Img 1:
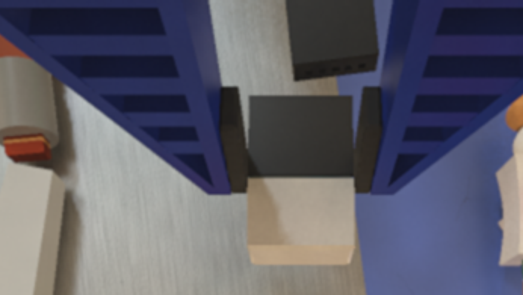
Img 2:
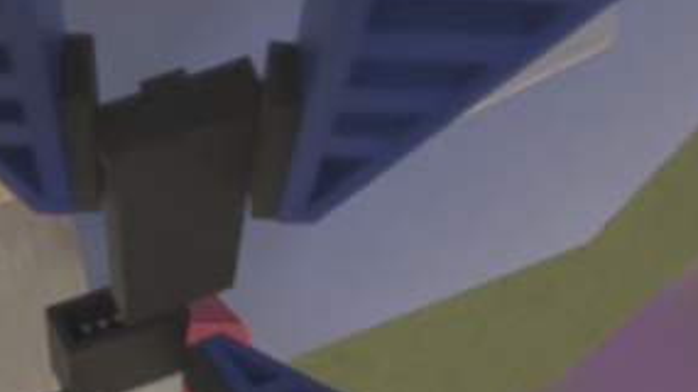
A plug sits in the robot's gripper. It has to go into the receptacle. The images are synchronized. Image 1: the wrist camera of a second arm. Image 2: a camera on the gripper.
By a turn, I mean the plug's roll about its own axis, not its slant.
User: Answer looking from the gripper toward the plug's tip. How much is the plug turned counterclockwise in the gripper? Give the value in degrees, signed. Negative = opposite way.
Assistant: 24
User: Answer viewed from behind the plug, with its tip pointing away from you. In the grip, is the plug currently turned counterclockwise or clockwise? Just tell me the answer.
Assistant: counterclockwise
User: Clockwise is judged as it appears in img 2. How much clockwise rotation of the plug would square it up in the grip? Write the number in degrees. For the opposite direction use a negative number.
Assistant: 24
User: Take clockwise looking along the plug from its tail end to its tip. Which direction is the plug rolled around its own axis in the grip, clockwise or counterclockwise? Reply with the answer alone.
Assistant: counterclockwise
